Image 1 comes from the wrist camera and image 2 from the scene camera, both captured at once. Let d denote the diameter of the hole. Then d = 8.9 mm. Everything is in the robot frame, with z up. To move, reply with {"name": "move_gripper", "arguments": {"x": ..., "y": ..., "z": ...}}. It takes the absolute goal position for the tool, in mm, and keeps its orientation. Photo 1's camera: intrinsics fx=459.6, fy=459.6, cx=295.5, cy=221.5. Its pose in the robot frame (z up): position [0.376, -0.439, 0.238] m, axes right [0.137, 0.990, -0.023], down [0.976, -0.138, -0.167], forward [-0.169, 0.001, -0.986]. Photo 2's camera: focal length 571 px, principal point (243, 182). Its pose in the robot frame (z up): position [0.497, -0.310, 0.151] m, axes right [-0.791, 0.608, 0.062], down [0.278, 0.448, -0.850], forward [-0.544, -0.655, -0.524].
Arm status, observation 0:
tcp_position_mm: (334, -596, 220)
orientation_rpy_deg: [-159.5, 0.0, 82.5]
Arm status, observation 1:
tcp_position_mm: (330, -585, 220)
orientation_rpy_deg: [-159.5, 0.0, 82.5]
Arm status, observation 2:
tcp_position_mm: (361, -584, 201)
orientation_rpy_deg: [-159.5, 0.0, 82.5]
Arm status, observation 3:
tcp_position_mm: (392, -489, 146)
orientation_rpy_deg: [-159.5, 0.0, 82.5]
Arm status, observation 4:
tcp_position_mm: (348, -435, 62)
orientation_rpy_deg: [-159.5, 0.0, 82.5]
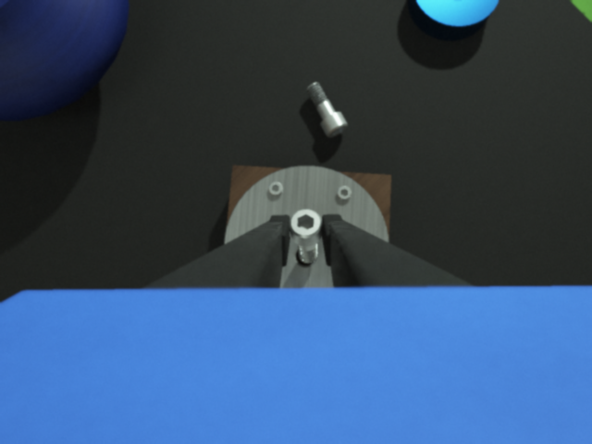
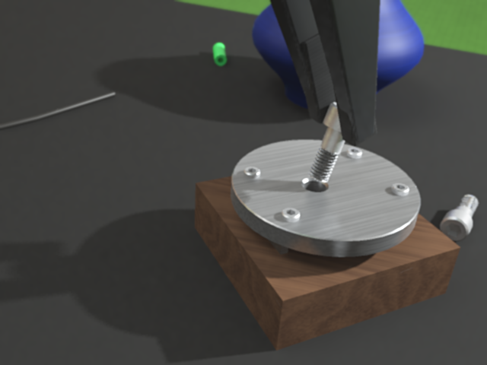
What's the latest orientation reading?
[-159.5, 0.0, 82.5]
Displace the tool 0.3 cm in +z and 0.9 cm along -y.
{"name": "move_gripper", "arguments": {"x": 348, "y": -444, "z": 65}}
